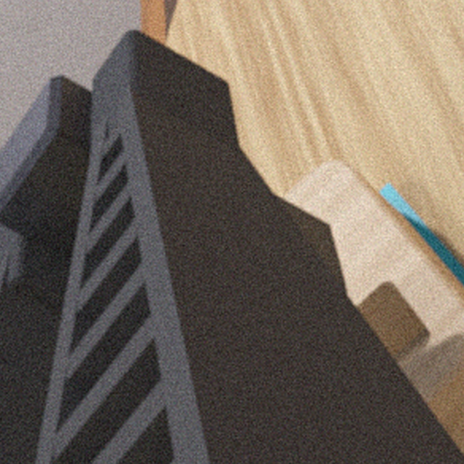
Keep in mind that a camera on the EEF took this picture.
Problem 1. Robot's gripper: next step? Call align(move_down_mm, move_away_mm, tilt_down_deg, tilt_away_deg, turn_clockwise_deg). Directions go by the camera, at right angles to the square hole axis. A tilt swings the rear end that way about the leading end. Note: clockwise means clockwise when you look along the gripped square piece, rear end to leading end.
align(0.5, -0.4, -12, -5, -12)
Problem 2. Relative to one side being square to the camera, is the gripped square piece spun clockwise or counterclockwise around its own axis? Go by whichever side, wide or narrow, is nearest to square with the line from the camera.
Clockwise
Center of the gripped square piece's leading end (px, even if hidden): [309, 298]
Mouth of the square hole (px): [363, 350]
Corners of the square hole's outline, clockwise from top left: [298, 361], [388, 275], [435, 338], [336, 430]
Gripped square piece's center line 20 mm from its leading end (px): [197, 237]
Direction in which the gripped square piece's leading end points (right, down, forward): [0.85, 0.48, 0.24]
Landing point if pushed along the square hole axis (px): [364, 346]
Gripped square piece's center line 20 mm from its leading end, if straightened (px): [218, 216]
